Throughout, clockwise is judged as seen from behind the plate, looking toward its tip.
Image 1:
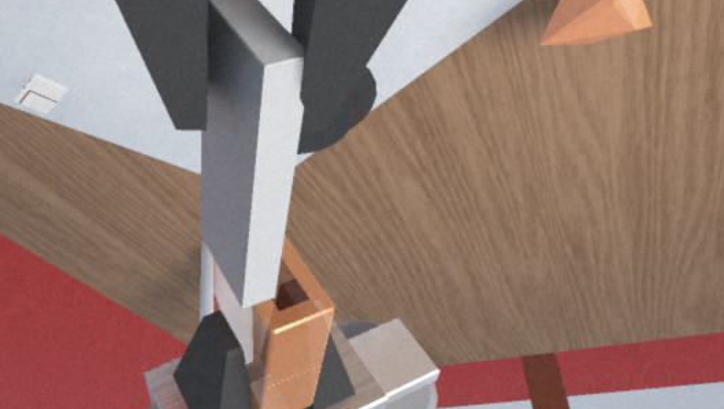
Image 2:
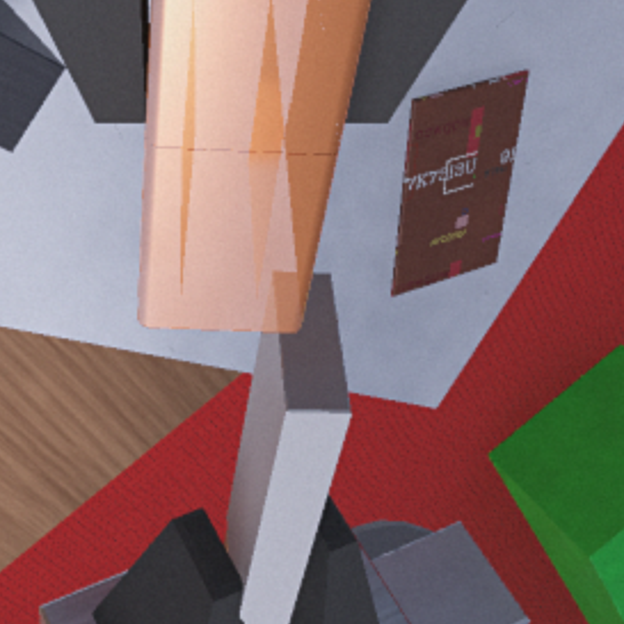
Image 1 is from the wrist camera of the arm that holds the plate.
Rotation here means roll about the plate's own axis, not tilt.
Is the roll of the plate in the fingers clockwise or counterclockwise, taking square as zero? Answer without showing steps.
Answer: counterclockwise

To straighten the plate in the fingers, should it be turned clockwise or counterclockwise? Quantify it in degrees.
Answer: clockwise, 25 degrees

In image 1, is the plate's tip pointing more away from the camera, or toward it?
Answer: away

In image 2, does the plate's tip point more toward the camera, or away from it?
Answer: toward
